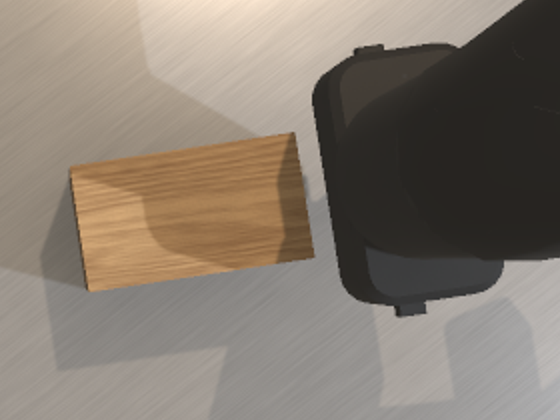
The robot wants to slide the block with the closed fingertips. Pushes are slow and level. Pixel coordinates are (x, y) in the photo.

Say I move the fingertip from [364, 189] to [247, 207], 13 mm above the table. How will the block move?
It slides along with almost no turn.
